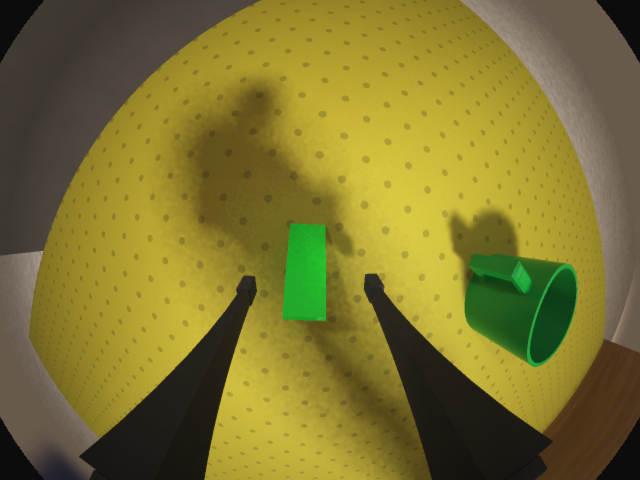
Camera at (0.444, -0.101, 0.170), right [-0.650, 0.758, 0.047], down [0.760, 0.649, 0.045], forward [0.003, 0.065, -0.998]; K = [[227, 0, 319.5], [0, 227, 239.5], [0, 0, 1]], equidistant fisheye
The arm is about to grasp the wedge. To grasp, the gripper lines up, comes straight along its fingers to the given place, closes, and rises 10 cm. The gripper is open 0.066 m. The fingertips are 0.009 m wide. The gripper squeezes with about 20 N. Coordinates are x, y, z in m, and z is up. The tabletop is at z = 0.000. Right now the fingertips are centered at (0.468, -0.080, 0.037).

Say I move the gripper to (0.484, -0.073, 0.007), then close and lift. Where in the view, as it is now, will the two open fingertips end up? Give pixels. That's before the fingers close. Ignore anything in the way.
(259, 295) and (347, 294)

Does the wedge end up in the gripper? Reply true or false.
true

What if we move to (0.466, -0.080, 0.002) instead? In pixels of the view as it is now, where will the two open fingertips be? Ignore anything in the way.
(268, 270) and (355, 269)

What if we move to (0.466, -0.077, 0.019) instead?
(267, 277) and (363, 275)
